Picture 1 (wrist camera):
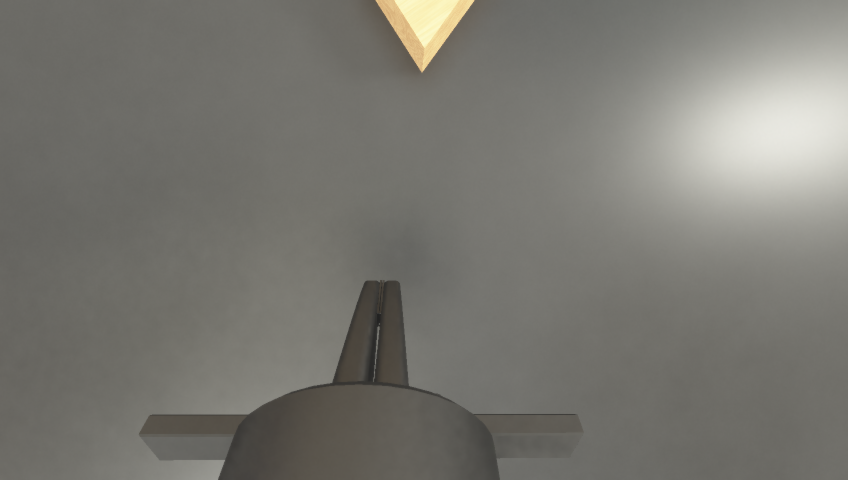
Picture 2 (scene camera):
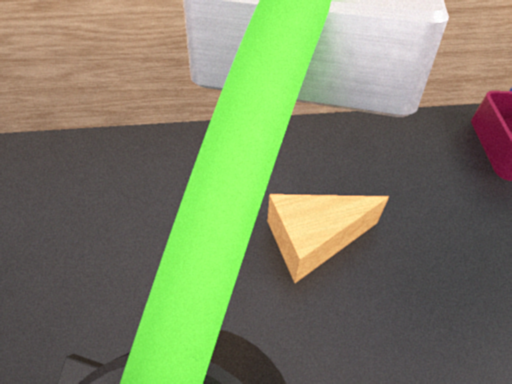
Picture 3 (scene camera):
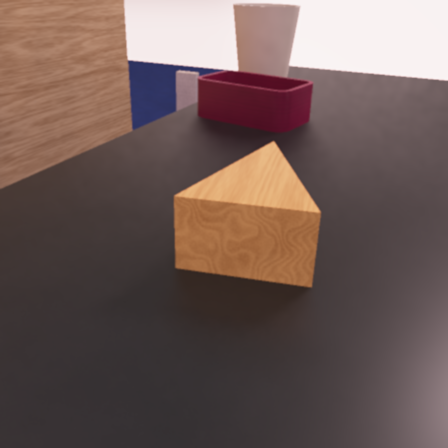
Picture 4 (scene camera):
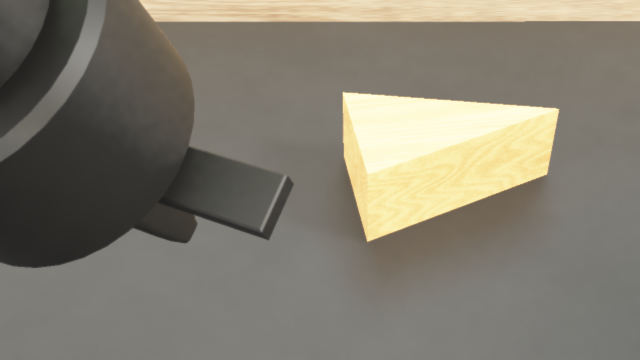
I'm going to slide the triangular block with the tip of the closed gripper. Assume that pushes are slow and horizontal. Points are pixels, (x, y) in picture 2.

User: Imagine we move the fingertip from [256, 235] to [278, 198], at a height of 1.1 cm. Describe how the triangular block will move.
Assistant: It slides, and turns clockwise by about 25° (seen from above).
